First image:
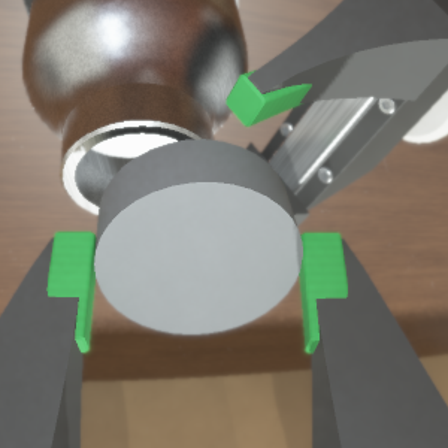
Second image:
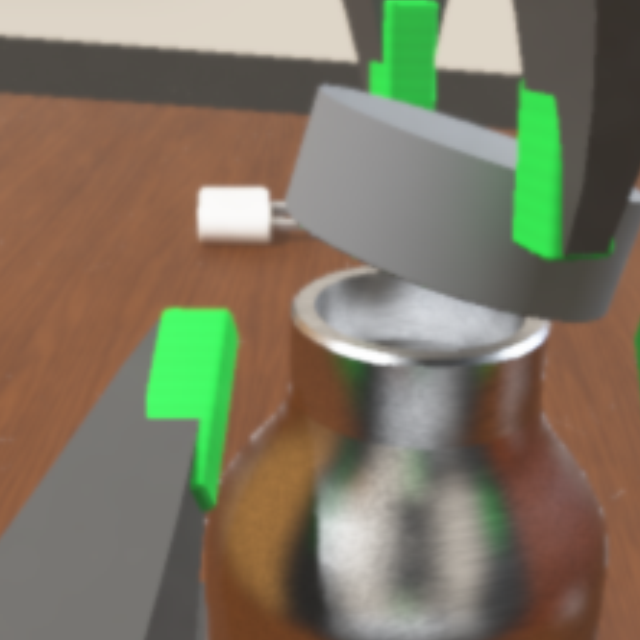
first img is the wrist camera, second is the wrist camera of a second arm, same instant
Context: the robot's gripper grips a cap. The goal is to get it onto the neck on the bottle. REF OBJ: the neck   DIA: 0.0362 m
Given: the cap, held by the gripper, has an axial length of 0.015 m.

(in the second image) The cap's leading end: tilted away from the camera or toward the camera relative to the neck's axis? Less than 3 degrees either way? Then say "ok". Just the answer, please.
toward

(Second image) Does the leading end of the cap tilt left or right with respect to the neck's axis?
left

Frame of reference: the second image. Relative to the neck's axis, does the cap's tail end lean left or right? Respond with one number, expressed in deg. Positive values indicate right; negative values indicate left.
15.0

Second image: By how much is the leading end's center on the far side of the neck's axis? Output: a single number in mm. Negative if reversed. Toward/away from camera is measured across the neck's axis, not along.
-11.2

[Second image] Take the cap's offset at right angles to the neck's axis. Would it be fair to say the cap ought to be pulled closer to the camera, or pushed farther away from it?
pushed
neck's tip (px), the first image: (139, 178)
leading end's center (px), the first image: (194, 220)
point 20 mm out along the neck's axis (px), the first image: (142, 253)
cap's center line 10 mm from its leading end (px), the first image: (198, 251)
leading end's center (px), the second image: (446, 253)
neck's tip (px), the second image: (420, 306)
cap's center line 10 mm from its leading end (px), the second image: (472, 178)
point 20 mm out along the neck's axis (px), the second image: (429, 166)
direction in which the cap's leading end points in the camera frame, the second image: [-0.31, 0.92, 0.23]
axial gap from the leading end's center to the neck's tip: 11.8 mm
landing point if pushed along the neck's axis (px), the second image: (440, 339)
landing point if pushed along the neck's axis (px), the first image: (189, 177)
